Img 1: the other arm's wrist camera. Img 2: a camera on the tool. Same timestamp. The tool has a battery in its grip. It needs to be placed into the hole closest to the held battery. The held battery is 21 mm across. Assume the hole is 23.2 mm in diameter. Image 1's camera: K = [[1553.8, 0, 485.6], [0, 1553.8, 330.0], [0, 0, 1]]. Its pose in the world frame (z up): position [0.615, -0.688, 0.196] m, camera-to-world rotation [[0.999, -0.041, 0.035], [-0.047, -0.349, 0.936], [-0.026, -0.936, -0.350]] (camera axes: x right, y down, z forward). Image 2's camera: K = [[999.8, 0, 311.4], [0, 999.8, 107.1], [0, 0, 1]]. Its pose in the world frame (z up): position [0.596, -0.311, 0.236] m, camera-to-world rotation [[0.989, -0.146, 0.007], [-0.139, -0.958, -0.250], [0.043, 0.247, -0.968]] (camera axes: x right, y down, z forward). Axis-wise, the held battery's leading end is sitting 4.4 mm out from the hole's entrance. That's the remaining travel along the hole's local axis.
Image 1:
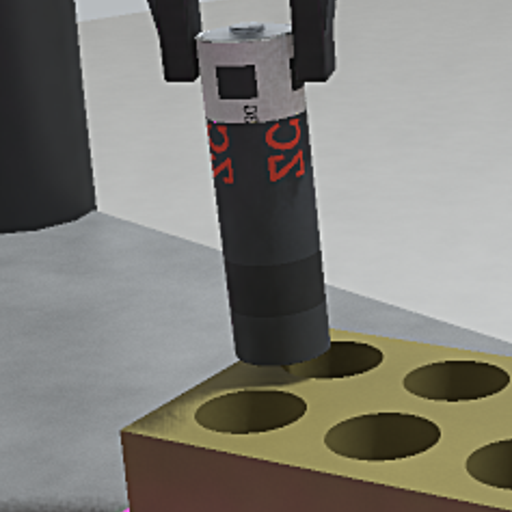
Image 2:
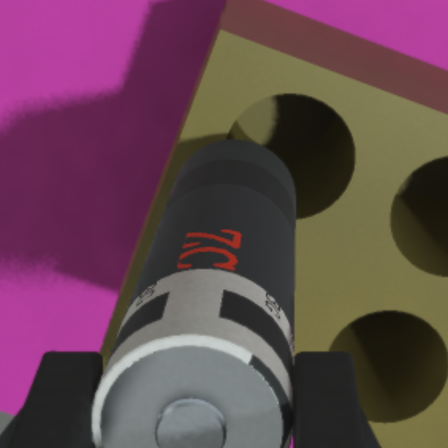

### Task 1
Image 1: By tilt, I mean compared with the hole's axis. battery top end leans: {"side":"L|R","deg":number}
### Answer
{"side":"L","deg":1.9}

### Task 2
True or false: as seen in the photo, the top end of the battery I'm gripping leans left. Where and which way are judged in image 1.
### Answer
True

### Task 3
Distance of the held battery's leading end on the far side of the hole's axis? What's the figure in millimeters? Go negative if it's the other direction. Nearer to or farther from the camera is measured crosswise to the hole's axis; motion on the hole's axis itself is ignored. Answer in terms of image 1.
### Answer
-3.3

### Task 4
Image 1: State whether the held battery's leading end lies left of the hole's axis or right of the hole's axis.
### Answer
left

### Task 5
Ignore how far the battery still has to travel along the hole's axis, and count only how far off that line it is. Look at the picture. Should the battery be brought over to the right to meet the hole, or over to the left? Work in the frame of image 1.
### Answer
right
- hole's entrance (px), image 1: [331, 359]
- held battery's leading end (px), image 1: [283, 349]
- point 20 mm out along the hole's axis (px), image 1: [326, 274]
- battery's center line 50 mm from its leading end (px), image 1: [258, 127]
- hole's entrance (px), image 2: [289, 157]
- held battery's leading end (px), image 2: [234, 197]
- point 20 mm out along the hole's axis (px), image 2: [292, 195]
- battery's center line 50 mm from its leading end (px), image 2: [208, 336]
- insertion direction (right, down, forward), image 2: [-0.04, -0.25, 0.97]
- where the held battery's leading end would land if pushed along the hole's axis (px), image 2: [235, 188]
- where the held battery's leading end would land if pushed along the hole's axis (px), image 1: [284, 368]
